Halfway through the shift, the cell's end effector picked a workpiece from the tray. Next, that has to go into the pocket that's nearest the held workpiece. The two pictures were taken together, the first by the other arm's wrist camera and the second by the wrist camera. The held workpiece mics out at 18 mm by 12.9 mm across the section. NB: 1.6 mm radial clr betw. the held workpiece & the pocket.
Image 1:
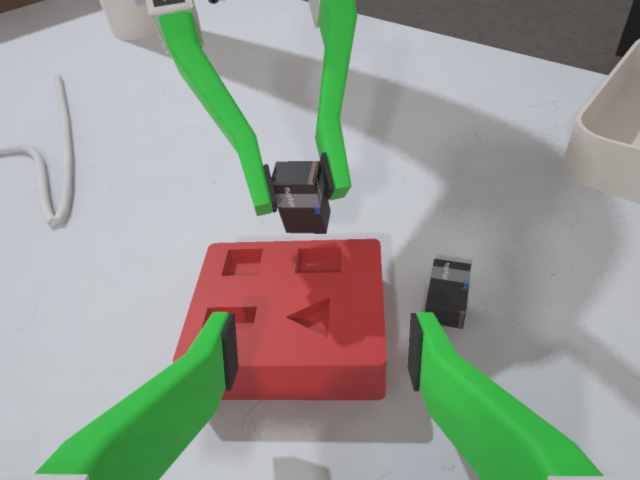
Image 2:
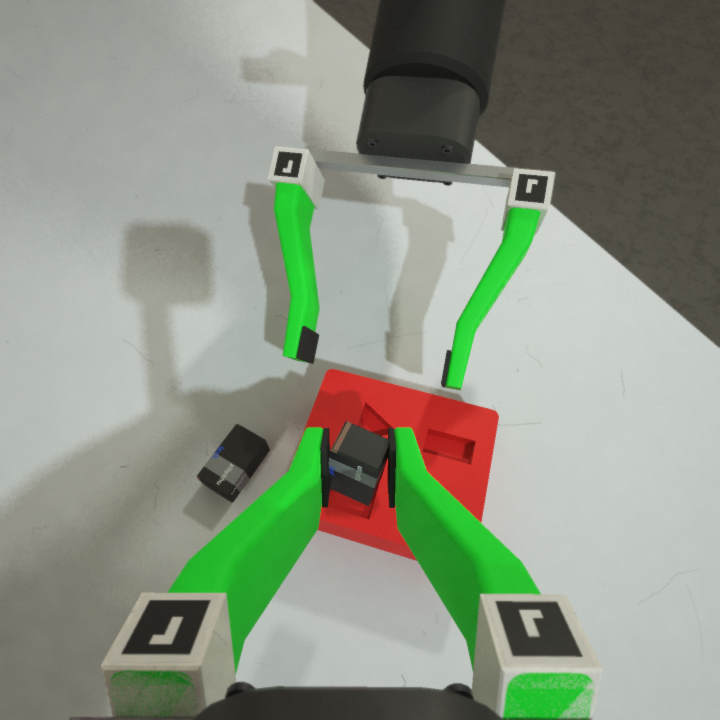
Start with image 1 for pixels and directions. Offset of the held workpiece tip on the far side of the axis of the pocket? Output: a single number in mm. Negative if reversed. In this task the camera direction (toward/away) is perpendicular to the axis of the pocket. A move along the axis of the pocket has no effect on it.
+1.5
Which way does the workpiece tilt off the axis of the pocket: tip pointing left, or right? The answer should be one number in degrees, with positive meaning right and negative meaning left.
+5
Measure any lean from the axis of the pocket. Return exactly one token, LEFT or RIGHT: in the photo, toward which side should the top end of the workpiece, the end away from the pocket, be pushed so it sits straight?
RIGHT
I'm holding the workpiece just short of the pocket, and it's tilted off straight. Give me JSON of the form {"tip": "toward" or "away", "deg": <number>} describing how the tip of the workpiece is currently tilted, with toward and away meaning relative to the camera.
{"tip": "away", "deg": 8}
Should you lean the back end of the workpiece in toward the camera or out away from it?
away
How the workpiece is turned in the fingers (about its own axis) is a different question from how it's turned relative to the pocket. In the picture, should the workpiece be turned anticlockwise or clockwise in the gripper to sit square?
anticlockwise
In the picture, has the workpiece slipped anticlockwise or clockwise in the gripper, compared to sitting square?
clockwise
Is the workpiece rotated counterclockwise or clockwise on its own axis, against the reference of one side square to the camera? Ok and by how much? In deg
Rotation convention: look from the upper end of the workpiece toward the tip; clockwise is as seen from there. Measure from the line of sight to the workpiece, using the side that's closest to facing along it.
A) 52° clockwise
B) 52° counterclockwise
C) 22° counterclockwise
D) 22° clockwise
D
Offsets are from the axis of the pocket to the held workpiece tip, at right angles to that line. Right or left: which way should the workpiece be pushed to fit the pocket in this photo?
It should be pushed to the right.
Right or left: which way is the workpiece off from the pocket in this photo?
It's off to the left.
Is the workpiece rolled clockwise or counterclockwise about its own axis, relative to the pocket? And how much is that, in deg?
Clockwise, 7°
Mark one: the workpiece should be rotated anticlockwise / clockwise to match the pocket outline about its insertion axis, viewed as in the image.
anticlockwise
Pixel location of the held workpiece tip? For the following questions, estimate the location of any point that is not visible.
[309, 223]
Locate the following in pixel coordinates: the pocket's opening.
[318, 260]
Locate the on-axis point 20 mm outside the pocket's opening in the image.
[314, 228]
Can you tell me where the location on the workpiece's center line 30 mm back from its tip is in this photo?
[295, 174]
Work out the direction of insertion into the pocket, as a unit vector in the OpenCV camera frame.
[0.08, 0.72, 0.69]
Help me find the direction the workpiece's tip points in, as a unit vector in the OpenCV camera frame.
[0.16, 0.61, 0.78]
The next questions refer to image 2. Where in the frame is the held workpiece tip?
[353, 482]
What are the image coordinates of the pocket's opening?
[350, 493]
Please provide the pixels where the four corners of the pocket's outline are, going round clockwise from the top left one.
[333, 469], [379, 482], [369, 519], [321, 505]
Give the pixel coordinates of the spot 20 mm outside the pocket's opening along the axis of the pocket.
[349, 480]
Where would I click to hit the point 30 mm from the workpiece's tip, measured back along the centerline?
[361, 446]
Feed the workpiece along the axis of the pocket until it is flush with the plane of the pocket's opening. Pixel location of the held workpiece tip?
[355, 498]
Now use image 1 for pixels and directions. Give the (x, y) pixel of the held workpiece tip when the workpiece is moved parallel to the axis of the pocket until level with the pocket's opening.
[313, 258]
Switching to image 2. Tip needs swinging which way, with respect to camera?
Away from the camera.
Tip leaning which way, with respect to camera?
Toward the camera.
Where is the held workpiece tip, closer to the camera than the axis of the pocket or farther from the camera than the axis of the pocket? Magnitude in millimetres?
Closer, 2.0 mm
